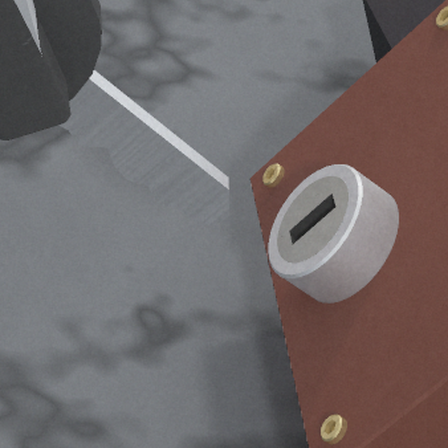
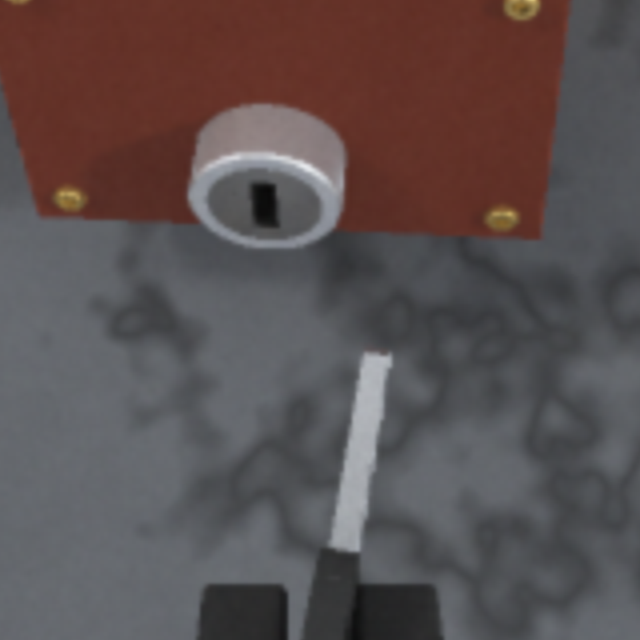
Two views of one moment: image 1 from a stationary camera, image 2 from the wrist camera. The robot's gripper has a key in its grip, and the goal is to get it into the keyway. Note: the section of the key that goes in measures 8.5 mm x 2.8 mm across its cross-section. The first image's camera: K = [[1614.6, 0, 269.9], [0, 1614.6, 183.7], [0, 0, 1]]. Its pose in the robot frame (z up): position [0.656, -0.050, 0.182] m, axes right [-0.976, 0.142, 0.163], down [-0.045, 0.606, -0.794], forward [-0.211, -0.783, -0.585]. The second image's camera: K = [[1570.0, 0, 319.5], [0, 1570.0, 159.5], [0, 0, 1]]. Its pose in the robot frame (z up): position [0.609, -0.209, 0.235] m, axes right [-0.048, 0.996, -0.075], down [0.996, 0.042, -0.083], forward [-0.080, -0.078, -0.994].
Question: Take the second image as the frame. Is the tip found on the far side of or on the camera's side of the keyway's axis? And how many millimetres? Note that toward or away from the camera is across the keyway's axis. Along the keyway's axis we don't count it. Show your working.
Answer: The second image: tip at [378, 353], keyway at [264, 205]
The first image: tip at [221, 215], keyway at [312, 219]
Let g be the gap along the axis, d the offset away from the second image's camera, and s the offset to the right in the second image
s ≈ 15.2 mm
In the second image it looks 15.2 mm out along the axis: 0.79 g + 0.61 d - 0.03 s = 15.2
In the first image it looks 6.3 mm across the axis (down is positive): 0.87 d + 0.5 s = 6.3
Solving: g = 21.0 mm, d = -1.5 mm
Answer: 1.5 mm to the camera's side
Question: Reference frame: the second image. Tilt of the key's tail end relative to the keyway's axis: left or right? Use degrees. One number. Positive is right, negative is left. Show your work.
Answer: Tip at [378, 353]
30 mm back along its center line: [337, 595]
If it were straight, that would be at [361, 601]
The difference has a component of 24.2 px left
At about 9.78 px/mm, that's 24.2 / 9.78 = 2.5 mm
Its tail end leans asin(2.5 / 30) = 5° that way, so its tip points right
Answer: -5
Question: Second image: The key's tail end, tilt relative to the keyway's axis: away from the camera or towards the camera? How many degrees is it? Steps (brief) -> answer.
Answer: If it were straight, the key would be seen about 57° from end-on
It's seen about 56° from end-on
Its tail end leans 57 - 56 = 1° towards the camera, so its tip points away from the camera
Answer: 1° towards
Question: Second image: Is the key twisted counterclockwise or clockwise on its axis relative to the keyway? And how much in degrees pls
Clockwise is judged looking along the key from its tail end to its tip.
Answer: 3° clockwise
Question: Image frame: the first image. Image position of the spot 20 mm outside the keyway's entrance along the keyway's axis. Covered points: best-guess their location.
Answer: [213, 150]
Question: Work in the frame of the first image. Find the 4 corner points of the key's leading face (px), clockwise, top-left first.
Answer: [214, 214], [228, 203], [229, 215], [215, 226]
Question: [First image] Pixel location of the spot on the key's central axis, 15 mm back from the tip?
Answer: [138, 150]
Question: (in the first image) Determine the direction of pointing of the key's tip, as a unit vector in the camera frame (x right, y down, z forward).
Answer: [0.69, 0.56, 0.46]
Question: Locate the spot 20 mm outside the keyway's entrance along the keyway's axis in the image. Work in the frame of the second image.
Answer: [246, 340]
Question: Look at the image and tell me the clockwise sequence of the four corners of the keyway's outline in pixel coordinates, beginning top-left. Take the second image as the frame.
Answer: [249, 181], [275, 182], [279, 227], [253, 226]
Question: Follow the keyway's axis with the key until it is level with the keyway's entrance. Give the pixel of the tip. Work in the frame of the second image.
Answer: [388, 210]
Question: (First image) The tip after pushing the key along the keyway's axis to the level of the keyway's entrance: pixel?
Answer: [330, 287]
